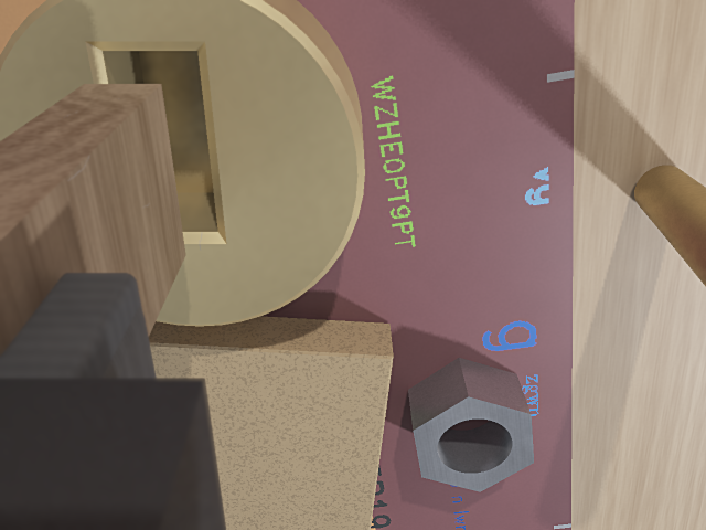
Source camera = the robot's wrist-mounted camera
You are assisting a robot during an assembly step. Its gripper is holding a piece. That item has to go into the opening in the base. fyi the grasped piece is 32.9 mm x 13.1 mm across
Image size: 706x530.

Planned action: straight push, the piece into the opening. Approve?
Yes. It's lined up and straight, so slide it straight in.

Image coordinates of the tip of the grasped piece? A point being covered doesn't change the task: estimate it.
(138, 175)

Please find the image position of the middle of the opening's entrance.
(161, 151)

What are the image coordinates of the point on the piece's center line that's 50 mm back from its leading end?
(11, 341)

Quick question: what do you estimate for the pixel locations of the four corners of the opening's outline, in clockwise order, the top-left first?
(98, 52), (195, 52), (216, 235), (132, 235)

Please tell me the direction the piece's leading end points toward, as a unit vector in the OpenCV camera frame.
[0.00, -0.49, 0.87]

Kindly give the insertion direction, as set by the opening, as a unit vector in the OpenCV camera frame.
[0.00, -0.49, 0.87]

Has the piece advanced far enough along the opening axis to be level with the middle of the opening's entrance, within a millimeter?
no

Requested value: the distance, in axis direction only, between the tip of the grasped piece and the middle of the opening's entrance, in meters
0.0117 m

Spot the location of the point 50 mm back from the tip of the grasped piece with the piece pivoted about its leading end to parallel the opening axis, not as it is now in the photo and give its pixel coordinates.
(11, 341)

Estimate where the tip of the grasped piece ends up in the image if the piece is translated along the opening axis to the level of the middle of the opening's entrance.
(155, 152)

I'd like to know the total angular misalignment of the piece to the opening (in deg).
0°

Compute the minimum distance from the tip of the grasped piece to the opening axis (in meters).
0.0013 m
